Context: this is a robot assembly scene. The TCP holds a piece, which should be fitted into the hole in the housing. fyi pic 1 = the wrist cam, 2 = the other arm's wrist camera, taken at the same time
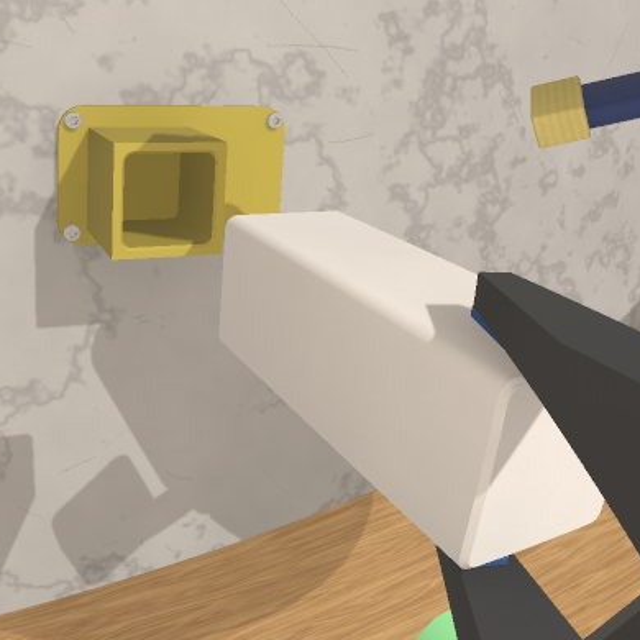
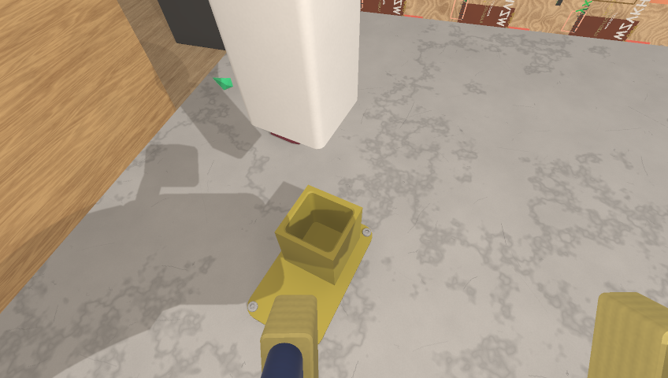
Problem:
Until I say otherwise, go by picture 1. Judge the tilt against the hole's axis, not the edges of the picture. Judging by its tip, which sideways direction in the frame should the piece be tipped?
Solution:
Right

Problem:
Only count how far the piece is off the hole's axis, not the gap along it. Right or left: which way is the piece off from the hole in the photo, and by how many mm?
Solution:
Right, 1.0 mm
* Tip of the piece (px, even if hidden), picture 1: x=280, y=276
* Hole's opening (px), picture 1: x=170, y=200
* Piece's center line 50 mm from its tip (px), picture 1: x=394, y=351
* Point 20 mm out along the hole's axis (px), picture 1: x=188, y=213
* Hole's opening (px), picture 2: x=319, y=219
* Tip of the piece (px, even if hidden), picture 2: x=305, y=111
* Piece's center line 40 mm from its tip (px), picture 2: x=290, y=8
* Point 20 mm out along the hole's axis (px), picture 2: x=317, y=202
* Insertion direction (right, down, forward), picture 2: [0.02, 0.58, 0.81]
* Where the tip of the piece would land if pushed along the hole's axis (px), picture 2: x=318, y=220
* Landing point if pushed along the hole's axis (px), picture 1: x=172, y=200

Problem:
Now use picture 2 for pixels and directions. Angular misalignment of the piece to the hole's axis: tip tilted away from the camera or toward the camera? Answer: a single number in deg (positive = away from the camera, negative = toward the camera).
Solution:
1

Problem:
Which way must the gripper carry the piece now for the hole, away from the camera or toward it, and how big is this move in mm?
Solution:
Away from the camera, 0.9 mm.

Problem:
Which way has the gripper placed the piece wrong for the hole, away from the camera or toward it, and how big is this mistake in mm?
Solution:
Toward the camera, 0.9 mm.
